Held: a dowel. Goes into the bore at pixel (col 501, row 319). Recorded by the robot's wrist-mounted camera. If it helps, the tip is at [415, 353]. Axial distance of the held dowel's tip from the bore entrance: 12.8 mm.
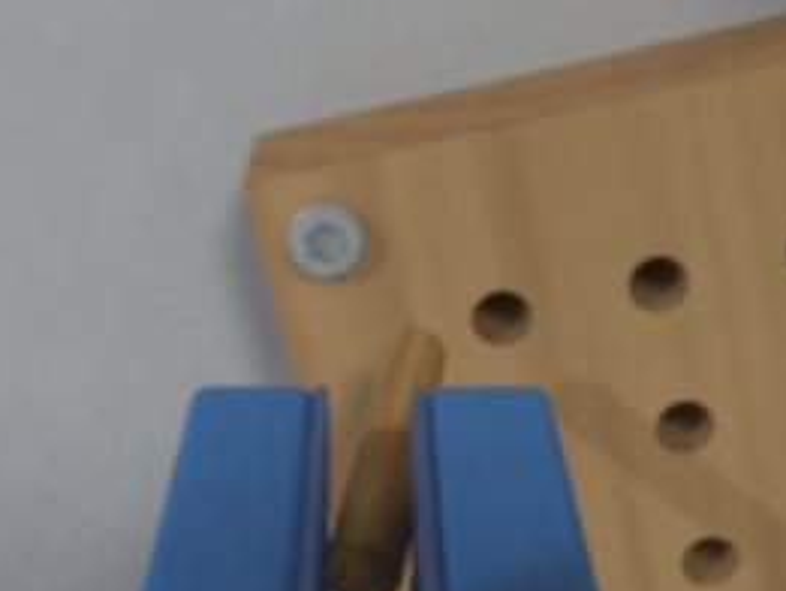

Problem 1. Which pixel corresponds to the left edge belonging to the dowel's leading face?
[385, 356]

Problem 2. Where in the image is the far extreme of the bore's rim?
[505, 347]

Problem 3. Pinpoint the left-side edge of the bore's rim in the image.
[472, 323]

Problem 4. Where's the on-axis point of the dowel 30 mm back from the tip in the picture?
[366, 559]

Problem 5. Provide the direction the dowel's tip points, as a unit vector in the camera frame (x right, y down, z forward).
[0.12, -0.36, 0.93]

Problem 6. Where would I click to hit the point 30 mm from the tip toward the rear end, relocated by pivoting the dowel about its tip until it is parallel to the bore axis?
[429, 548]

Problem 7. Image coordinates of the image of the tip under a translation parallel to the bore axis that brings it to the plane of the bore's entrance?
[411, 295]

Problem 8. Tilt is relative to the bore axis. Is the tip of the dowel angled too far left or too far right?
Too far right

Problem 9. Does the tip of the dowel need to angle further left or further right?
Further left

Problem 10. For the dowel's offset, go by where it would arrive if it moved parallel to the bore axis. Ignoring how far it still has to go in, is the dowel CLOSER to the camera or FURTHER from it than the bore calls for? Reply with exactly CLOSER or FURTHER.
CLOSER

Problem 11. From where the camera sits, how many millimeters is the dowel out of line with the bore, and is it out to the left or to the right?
7 mm, to the left

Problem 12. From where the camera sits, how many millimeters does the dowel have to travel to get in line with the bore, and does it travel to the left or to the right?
7 mm, to the right

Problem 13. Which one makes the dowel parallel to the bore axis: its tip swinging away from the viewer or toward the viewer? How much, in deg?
0°
